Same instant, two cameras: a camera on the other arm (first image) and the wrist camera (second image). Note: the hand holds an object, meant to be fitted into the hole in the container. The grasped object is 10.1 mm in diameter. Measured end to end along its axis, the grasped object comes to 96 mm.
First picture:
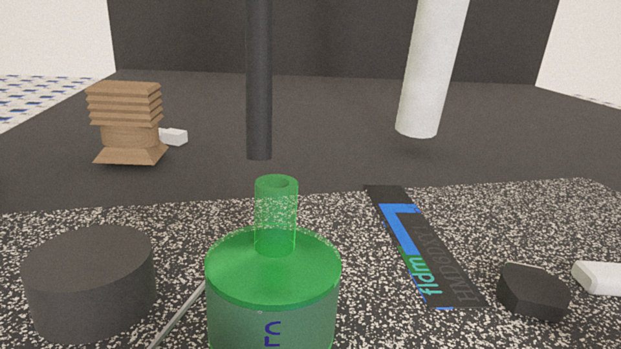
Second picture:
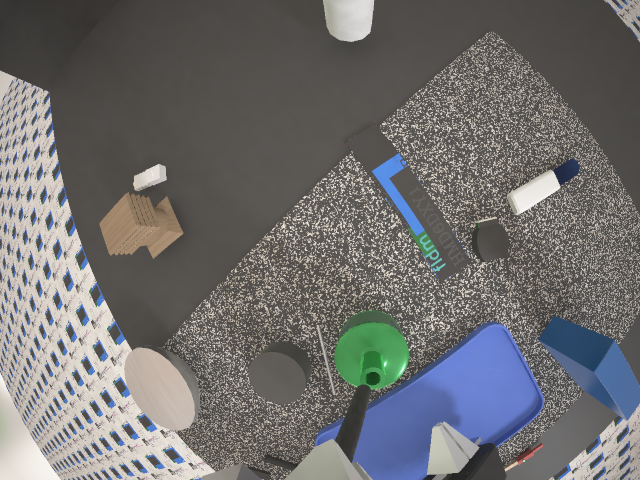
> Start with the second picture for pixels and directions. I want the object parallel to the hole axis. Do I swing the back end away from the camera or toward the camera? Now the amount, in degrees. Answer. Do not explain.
8 degrees away

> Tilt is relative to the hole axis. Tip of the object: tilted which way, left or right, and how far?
6° to the right

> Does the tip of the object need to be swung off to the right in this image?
No.

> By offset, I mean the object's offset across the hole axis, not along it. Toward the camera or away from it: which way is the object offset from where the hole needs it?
Away
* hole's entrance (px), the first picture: (276, 182)
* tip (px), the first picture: (259, 158)
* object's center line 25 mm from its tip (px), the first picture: (259, 94)
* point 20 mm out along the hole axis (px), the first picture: (278, 135)
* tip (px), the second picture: (363, 391)
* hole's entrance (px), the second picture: (372, 378)
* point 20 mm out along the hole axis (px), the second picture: (373, 393)
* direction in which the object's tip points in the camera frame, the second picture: [0.26, 0.15, 0.95]
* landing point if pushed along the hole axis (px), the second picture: (363, 383)
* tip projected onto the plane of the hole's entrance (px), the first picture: (258, 182)

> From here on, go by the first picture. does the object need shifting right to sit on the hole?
yes

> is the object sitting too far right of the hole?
no
